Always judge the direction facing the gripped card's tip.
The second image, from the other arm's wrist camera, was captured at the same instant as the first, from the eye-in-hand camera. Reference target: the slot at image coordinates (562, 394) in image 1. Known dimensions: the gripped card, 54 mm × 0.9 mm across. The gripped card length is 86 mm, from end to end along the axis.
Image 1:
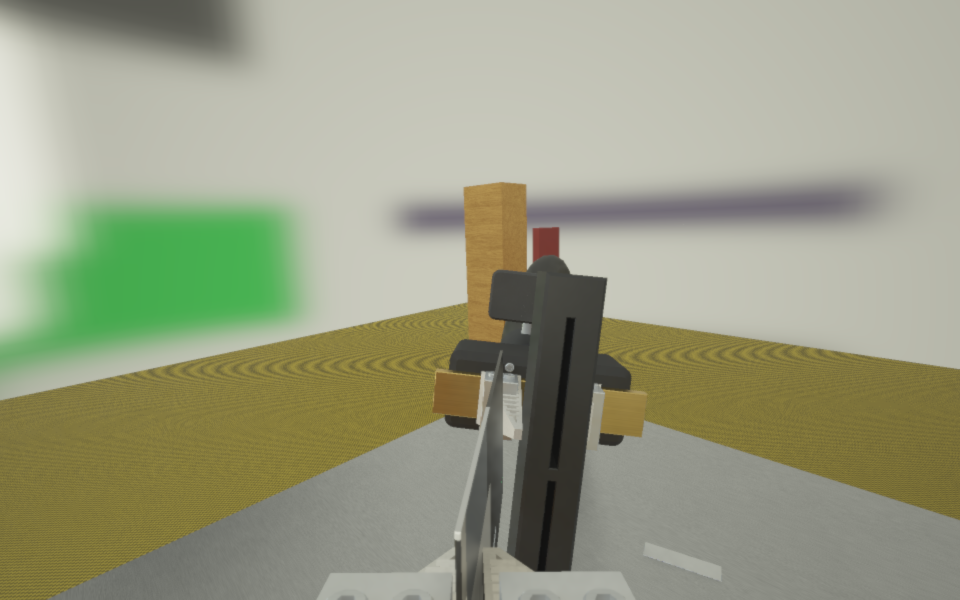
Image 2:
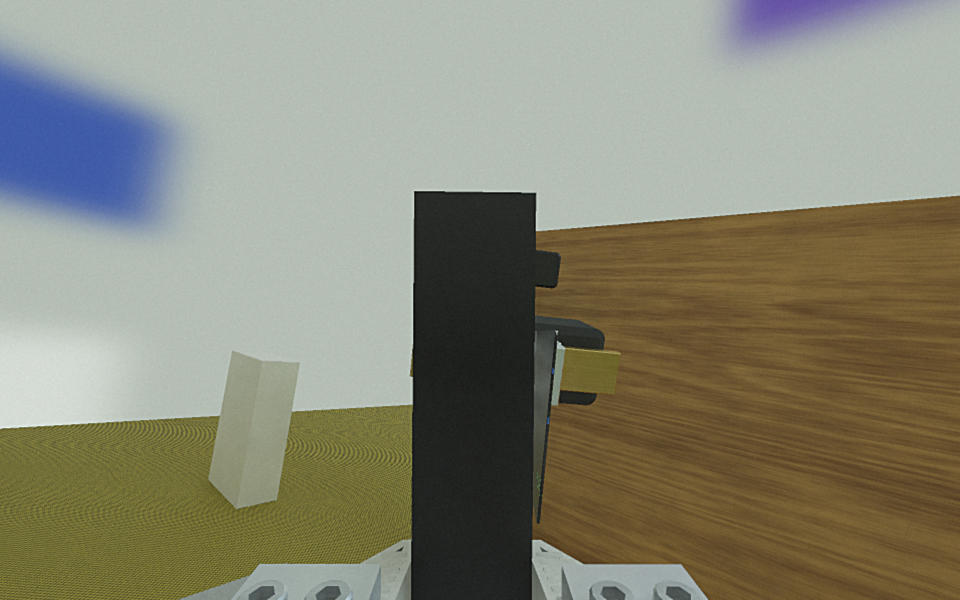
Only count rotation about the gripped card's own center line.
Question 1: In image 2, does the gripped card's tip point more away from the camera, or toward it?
Toward
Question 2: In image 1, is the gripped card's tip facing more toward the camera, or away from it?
Away
